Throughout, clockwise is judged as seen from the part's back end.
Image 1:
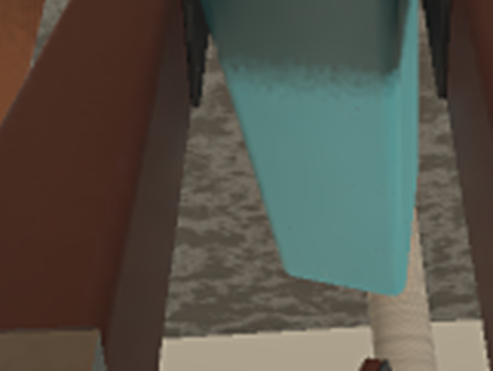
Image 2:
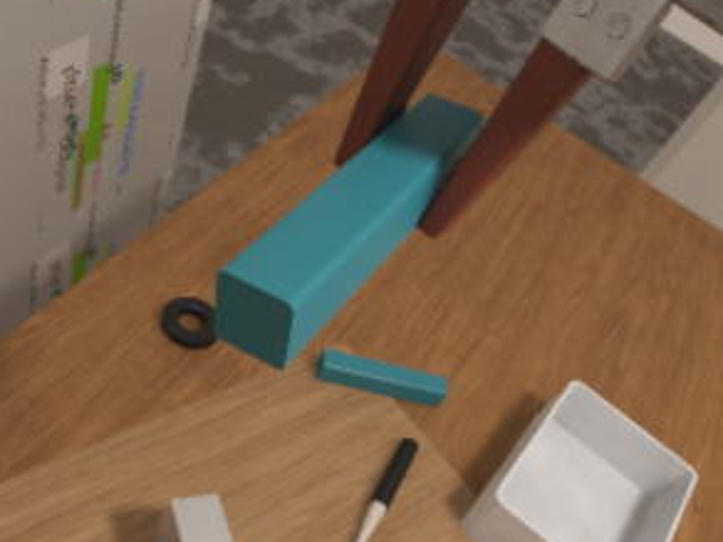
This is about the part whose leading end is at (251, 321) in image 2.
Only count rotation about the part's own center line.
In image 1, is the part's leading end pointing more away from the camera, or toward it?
away
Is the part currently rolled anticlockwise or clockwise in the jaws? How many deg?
clockwise, 12°
